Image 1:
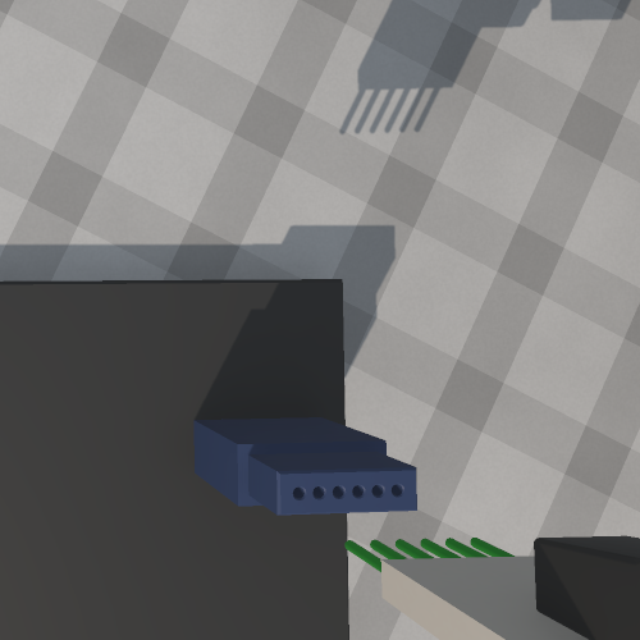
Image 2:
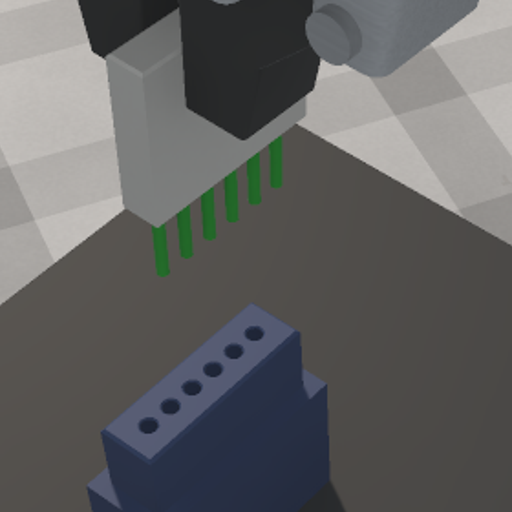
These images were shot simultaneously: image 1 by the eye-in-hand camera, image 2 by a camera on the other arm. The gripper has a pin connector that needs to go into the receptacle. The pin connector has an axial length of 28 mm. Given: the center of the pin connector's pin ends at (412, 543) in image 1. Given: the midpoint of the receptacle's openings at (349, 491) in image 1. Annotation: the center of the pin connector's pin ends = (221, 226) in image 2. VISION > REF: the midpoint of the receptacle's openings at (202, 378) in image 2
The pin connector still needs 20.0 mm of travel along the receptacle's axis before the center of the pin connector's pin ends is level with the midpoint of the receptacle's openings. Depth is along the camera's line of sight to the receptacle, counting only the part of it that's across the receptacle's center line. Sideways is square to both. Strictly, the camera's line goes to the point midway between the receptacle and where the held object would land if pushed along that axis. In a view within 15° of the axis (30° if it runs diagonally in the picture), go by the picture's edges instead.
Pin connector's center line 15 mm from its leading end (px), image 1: (515, 601)
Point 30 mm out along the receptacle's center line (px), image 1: (519, 580)
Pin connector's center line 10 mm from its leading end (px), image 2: (217, 154)
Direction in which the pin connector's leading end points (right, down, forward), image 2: [-0.07, 0.60, 0.79]
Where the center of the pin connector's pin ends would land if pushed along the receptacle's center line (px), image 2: (234, 352)
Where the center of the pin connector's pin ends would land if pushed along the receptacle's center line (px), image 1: (320, 492)
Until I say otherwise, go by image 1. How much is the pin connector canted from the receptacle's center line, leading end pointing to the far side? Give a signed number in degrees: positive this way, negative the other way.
2
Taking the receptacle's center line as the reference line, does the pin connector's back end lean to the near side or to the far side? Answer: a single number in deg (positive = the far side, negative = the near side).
-2
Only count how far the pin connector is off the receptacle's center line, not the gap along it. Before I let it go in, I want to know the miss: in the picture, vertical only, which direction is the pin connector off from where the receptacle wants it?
Down
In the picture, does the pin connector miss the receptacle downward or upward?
It misses downward in the picture.
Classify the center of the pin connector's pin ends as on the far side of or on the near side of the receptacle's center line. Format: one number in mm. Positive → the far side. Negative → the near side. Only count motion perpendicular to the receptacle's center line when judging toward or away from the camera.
-4.5
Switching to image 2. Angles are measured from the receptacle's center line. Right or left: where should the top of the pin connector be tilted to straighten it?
left
